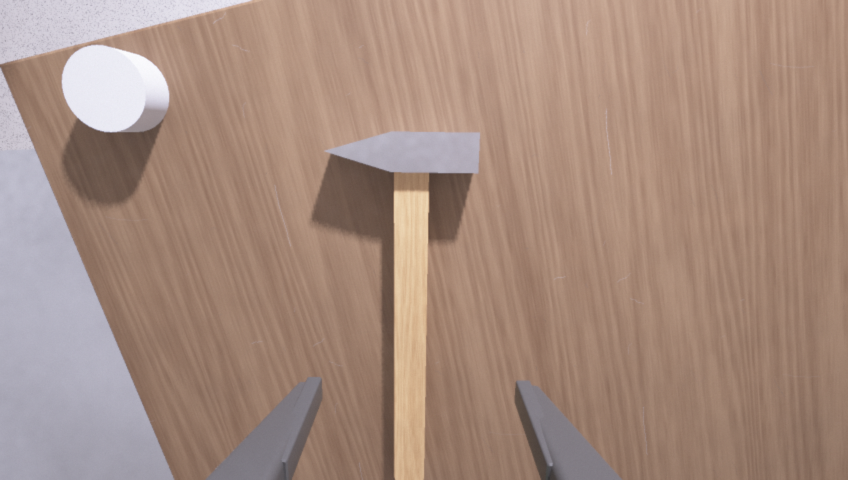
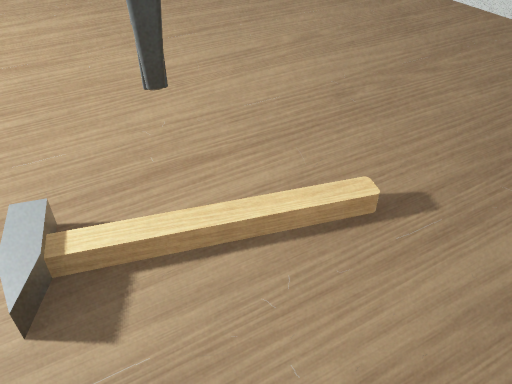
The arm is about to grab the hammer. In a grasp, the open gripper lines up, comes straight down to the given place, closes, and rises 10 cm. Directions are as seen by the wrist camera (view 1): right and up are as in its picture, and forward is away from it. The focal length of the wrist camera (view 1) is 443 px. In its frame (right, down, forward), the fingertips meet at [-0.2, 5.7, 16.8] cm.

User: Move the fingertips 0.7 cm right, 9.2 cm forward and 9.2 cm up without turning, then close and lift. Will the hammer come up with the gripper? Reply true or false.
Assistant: true

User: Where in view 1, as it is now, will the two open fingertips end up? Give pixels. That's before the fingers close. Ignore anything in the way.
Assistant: [370, 178] and [494, 180]

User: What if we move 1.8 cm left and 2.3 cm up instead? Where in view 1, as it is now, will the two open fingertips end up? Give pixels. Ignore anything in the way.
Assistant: [274, 328] and [466, 331]

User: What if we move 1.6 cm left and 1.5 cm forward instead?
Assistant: [290, 376] and [467, 378]
